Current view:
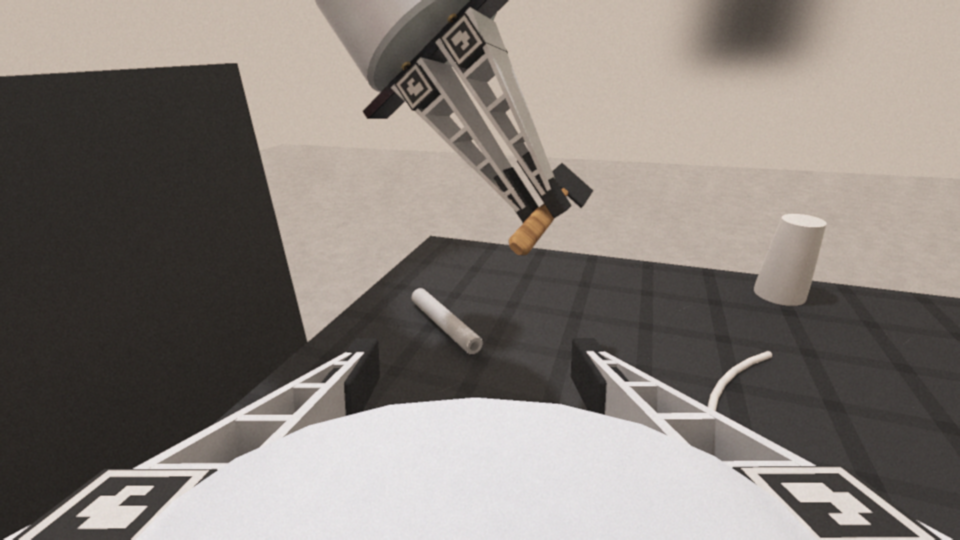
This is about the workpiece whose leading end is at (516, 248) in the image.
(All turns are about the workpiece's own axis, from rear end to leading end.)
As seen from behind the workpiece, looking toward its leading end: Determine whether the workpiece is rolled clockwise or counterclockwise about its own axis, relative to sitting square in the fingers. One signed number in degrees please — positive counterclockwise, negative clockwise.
-15

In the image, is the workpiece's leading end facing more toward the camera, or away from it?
toward

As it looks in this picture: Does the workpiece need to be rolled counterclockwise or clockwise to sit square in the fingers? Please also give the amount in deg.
clockwise, 15°

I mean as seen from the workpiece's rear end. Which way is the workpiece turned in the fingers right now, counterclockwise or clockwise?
clockwise
